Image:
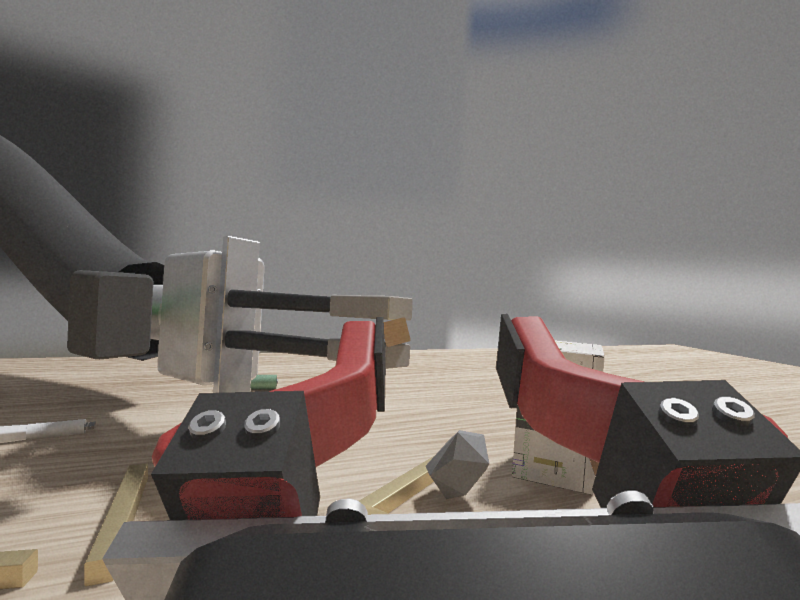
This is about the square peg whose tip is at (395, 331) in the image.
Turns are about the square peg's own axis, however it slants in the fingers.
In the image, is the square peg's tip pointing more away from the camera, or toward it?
toward
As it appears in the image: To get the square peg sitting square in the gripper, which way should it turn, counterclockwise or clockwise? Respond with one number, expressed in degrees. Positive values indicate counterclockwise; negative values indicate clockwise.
-17.1
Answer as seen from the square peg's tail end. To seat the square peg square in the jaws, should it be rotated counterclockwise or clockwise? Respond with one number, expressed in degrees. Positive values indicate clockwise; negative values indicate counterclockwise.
-17.1
